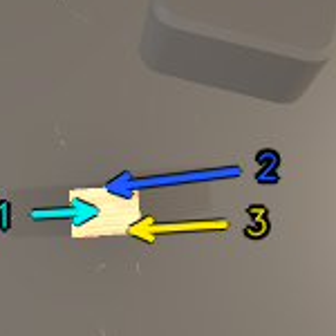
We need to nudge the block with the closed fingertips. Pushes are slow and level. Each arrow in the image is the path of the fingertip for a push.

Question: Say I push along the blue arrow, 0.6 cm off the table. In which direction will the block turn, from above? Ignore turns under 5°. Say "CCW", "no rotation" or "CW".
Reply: CCW
